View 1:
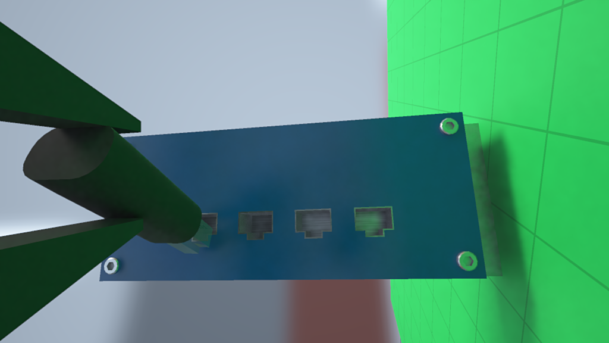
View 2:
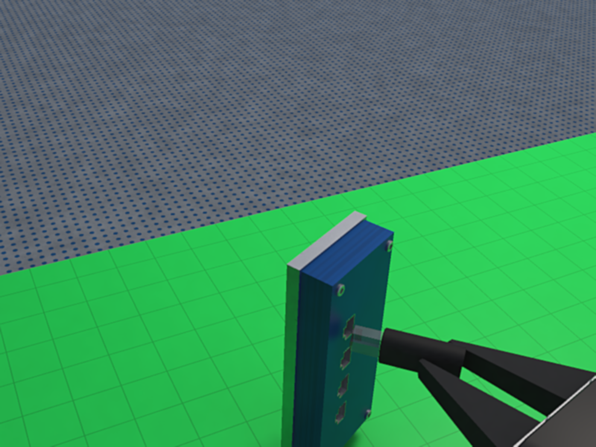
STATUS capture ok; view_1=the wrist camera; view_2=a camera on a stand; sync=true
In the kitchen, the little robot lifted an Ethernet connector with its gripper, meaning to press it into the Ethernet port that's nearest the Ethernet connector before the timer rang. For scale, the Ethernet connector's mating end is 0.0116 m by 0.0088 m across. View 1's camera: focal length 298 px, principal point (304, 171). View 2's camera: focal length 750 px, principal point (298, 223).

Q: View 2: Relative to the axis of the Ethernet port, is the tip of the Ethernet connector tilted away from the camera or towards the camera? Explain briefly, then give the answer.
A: If it were straight, the Ethernet connector would be seen about 69° from end-on
It's seen about 82° from end-on
Its tail end leans 82 - 69 = 13° away from the camera, so its tip points towards the camera
So: towards
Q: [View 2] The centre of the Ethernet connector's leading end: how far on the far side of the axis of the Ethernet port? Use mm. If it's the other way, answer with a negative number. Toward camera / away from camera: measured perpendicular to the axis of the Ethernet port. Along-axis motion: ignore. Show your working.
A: View 2: tip at (352, 337), Ethernet port at (349, 327)
View 1: tip at (195, 238), Ethernet port at (200, 224)
Let g be the gap along the axis, d the offset away from view 2's camera, and s the offset downward in view 2
s ≈ 4.2 mm
In view 2 it looks 3.5 mm out along the axis: 0.93 g + 0.37 d = 3.5
In view 1 it looks 4.9 mm across the axis (down is positive): -0.77 d + 0.64 s = 4.9
Solving: g = 4.9 mm, d = -2.9 mm
So: -2.9
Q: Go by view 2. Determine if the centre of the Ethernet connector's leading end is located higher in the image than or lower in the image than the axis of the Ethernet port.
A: lower
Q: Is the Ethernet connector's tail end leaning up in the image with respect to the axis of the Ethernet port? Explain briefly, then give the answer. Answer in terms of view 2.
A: Tip at (352, 337)
50 mm back along its center line: (452, 362)
If it were straight, that would be at (442, 383)
The difference has a component of 23.8 px up in the image
At about 2.12 px/mm, that's 23.8 / 2.12 = 11.2 mm
Its tail end leans asin(11.2 / 50) = 13° that way, so its tip points down in the image
So: yes
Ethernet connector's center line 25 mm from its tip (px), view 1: (155, 210)
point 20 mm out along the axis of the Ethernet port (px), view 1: (169, 221)
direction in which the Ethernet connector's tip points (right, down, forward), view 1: [0.14, 0.50, 0.85]
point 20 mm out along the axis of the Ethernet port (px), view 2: (383, 344)
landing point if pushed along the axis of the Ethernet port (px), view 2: (344, 333)
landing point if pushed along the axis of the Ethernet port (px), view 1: (202, 237)
